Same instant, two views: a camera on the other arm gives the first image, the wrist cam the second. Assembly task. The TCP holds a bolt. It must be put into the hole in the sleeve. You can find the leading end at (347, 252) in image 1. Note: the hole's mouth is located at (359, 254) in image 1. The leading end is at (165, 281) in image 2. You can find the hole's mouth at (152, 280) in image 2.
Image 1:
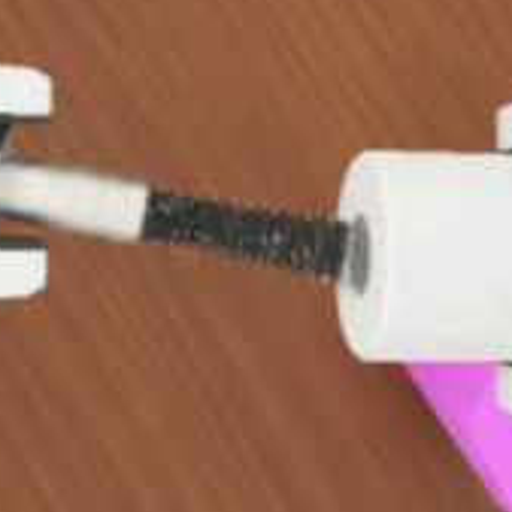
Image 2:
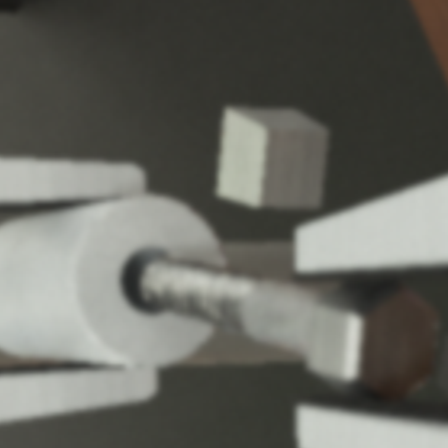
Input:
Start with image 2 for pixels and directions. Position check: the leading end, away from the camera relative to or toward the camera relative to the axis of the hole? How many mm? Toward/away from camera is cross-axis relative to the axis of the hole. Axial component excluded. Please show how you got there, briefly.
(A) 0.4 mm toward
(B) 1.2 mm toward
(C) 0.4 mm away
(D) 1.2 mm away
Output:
Image 2: leading end at (165, 281), hole at (152, 280)
Image 1: leading end at (347, 252), hole at (359, 254)
Let g be the gap along the axis, d the offset away from image 2's camera, and s the offset downward in image 2
s ≈ 0.1 mm
In image 2 it looks 1.4 mm out along the axis: 0.39 g + 0.92 d = 1.4
In image 1 it looks 1.0 mm out along the axis: 0.96 g + 0.26 d = 1.0
Solving: g = 0.7 mm, d = 1.2 mm
Answer: D

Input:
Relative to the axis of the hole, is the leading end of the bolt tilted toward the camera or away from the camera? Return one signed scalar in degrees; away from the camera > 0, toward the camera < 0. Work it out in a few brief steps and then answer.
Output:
Leading end at (165, 281)
30 mm back along its center line: (347, 332)
If it were straight, that would be at (305, 274)
The difference has a component of 41.8 px away from the camera
At about 10.32 px/mm, that's 41.8 / 10.32 = 4.1 mm
Its tail end leans asin(4.1 / 30) = 8° that way, so its leading end points toward the camera
Answer: -8

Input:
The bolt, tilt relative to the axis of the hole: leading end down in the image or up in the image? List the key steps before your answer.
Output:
Leading end at (165, 281)
30 mm back along its center line: (347, 332)
If it were straight, that would be at (305, 274)
The difference has a component of 61.1 px down in the image
At about 11.7 px/mm, that's 61.1 / 11.7 = 5.2 mm
Its tail end leans asin(5.2 / 30) = 10° that way, so its leading end points up in the image
Answer: up
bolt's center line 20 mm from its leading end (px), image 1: (123, 208)
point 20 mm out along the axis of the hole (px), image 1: (129, 251)
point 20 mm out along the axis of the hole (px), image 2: (236, 276)
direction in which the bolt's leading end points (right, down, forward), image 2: [-0.45, -0.09, 0.89]
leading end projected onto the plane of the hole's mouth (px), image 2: (162, 281)
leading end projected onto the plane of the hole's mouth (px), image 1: (356, 253)

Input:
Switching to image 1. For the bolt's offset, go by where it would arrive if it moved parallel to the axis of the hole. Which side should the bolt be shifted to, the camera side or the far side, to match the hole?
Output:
The camera side, 1.2 mm.

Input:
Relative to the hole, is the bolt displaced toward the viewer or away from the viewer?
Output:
Away from the viewer
